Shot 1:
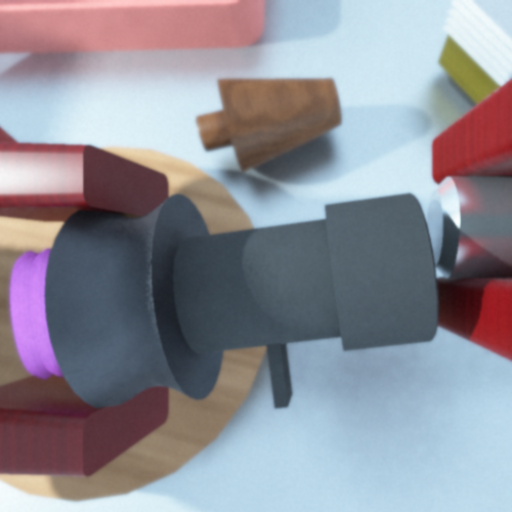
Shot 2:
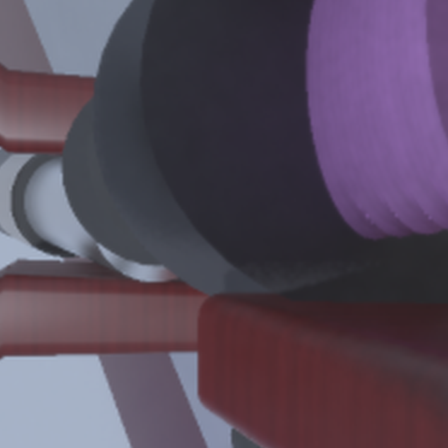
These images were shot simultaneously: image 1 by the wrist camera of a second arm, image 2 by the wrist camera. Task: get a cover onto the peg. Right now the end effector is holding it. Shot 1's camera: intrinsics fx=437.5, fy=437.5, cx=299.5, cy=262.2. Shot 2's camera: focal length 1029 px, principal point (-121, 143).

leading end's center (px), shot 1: (419, 266)
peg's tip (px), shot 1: (433, 227)
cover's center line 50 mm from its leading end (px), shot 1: (93, 307)
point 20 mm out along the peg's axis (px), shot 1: (298, 228)
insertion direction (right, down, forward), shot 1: [1.00, 0.00, -0.09]
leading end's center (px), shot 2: (156, 169)
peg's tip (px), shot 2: (159, 219)
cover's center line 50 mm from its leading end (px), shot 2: (390, 78)
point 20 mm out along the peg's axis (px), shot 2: (223, 231)
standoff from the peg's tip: 2 mm
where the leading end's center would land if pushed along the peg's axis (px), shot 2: (150, 169)
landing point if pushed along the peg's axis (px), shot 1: (435, 266)
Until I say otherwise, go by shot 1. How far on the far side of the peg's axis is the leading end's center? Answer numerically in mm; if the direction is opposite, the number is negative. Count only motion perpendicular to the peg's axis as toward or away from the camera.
-1
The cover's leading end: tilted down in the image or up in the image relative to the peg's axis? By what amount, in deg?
up, 7°
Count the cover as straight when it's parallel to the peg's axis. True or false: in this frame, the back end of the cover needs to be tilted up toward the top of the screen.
True
